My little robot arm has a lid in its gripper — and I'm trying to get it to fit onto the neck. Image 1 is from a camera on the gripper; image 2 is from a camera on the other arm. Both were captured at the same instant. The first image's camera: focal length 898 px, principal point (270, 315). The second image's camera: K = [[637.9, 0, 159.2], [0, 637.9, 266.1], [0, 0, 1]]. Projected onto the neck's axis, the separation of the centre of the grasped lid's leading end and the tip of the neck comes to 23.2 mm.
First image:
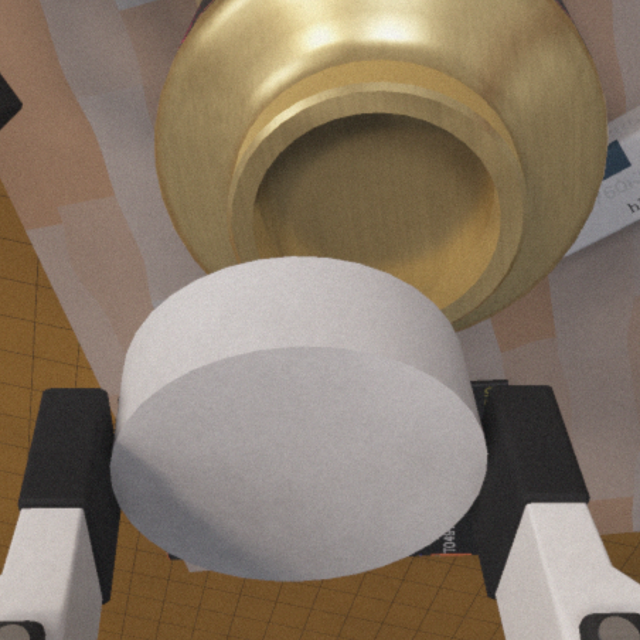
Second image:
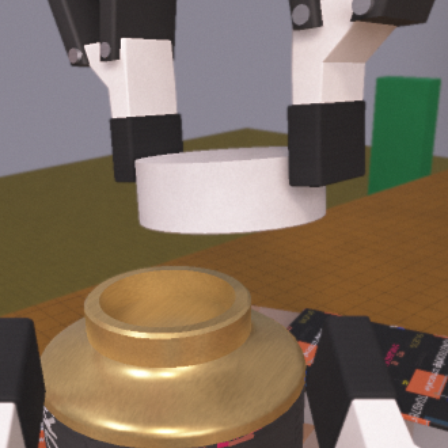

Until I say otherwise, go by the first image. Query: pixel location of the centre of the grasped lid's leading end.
(293, 388)
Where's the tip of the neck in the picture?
(374, 227)
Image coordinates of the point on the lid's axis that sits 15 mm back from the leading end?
(297, 460)
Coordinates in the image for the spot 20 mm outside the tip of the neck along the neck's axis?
(374, 294)
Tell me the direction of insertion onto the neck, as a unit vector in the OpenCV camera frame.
[0.09, -0.60, 0.80]
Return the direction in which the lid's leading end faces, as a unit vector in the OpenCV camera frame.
[-0.02, -0.67, 0.74]
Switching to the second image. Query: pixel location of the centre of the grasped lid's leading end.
(231, 216)
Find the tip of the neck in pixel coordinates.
(167, 295)
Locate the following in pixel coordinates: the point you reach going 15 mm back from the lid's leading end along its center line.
(228, 167)
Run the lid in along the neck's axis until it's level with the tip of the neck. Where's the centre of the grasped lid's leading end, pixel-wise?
(231, 286)
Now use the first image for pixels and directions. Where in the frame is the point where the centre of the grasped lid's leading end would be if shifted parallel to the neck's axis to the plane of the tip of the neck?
(302, 305)
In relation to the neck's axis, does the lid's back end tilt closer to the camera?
No
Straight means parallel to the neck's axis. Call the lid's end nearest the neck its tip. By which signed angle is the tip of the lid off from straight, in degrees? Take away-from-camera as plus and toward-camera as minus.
-5.6°
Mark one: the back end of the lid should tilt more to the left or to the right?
left
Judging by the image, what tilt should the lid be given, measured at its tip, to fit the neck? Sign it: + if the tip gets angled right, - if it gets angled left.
6.6°
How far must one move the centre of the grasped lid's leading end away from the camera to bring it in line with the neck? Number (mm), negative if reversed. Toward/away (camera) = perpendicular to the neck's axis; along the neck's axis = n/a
-17.6
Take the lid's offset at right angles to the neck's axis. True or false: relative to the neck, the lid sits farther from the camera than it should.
True
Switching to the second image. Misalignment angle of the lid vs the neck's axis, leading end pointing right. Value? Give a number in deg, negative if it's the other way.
+1.7
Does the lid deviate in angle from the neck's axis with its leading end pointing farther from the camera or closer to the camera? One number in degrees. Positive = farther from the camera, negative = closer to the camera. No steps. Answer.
-8.5
